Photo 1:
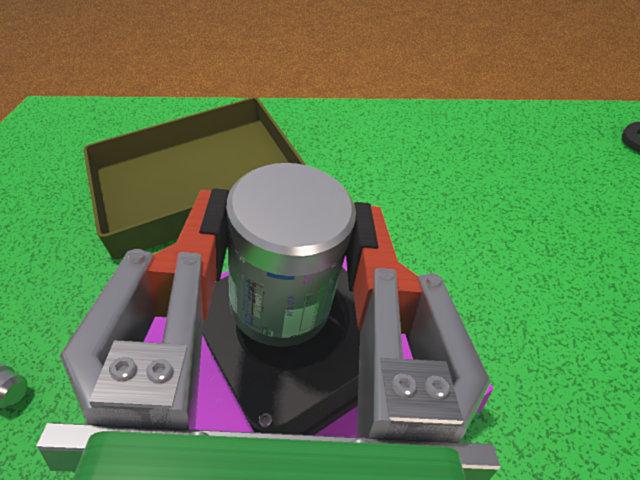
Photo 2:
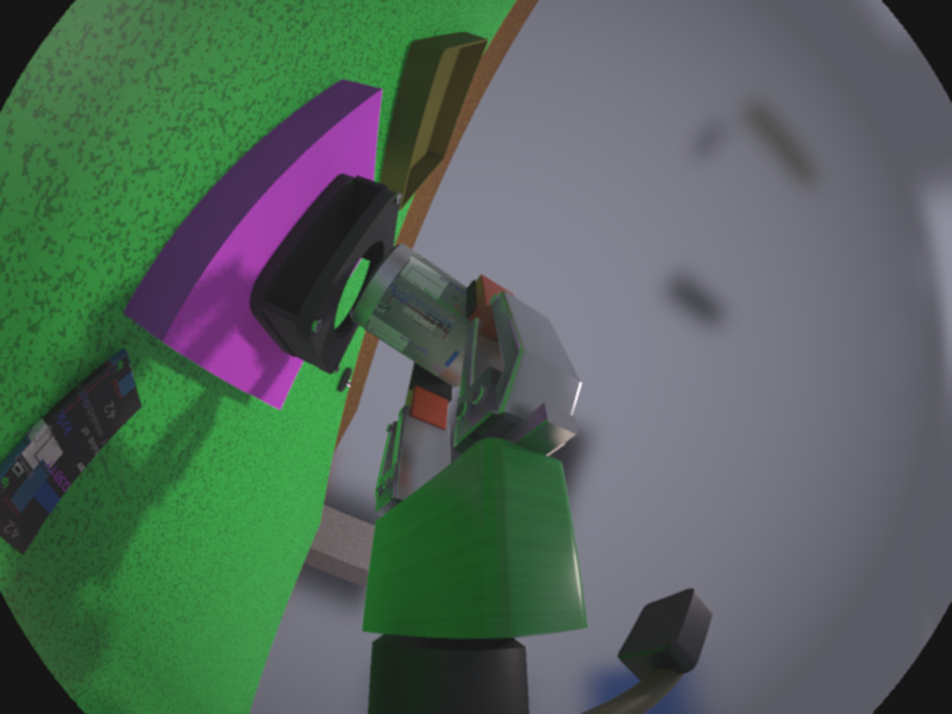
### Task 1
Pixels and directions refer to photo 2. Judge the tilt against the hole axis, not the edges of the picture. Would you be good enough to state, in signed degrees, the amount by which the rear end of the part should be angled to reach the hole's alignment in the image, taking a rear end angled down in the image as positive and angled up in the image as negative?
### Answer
-10°
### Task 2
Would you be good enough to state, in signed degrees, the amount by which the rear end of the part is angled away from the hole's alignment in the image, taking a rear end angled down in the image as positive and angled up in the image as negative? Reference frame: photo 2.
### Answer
+10°
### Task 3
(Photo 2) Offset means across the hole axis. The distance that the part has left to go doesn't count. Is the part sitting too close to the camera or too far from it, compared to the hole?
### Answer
Too far
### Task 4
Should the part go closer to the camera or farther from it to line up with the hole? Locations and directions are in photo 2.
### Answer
Closer
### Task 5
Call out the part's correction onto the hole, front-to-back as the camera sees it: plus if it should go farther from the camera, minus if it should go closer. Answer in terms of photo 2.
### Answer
-1.8 mm
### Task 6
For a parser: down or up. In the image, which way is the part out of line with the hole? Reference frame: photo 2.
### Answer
up
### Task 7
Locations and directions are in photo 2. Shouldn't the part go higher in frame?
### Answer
No
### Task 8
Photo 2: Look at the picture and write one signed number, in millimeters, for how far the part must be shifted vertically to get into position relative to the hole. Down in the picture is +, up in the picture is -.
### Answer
+7.6 mm
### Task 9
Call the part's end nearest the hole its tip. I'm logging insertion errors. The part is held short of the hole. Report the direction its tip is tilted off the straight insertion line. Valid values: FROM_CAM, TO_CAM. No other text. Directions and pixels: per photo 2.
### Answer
TO_CAM
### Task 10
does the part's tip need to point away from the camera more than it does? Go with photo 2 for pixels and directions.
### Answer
yes
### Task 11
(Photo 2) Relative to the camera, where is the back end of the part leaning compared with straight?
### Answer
Away from the camera
